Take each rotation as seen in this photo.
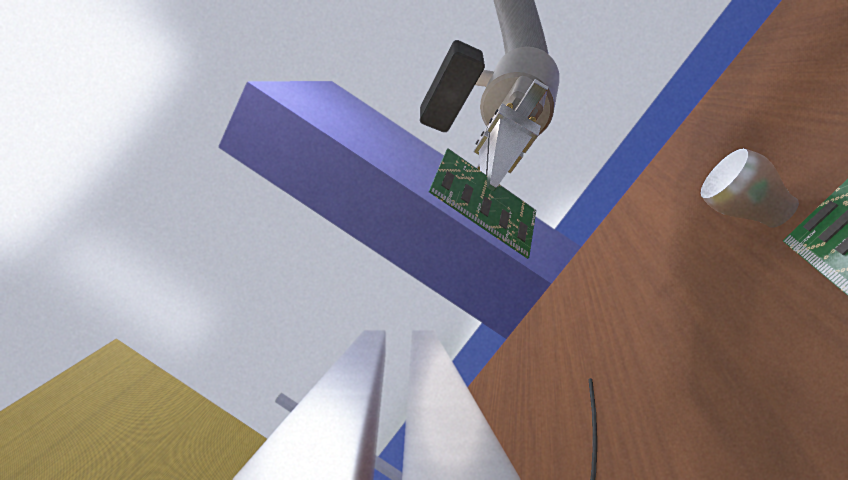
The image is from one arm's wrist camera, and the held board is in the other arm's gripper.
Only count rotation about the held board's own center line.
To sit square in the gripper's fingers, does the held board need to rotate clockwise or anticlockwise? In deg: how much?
7.0° anticlockwise
